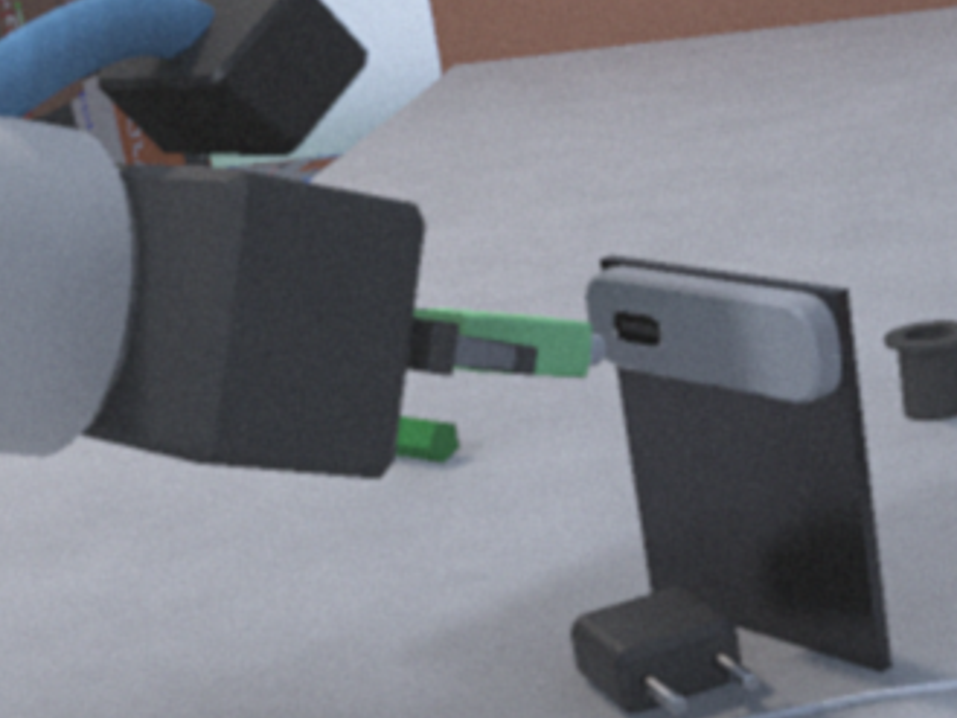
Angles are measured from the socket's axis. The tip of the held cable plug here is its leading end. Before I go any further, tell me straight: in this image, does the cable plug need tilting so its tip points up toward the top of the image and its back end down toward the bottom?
Yes
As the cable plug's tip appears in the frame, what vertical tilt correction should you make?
Tip tilted up
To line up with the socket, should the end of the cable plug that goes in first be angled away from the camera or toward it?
toward
